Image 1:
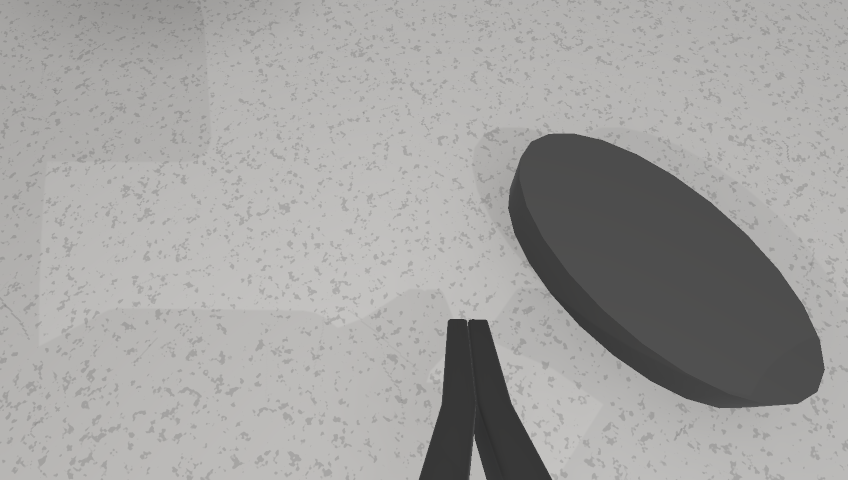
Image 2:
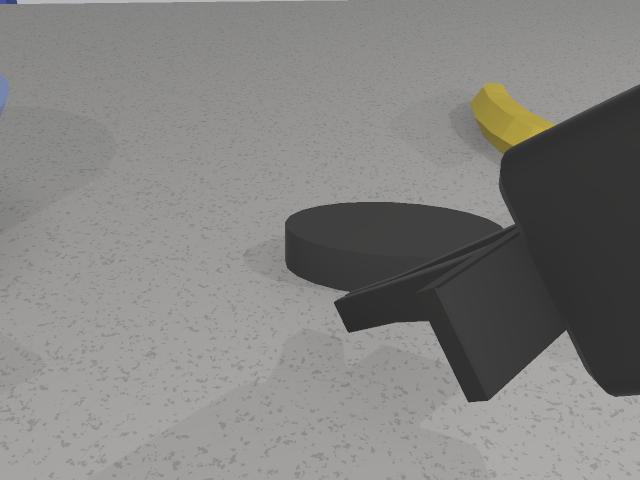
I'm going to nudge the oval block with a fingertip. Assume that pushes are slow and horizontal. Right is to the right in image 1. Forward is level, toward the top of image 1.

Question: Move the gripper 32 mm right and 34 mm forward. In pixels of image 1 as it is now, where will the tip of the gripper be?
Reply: (578, 215)

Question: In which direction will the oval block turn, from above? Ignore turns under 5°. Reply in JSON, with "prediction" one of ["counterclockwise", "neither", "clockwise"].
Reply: {"prediction": "clockwise"}
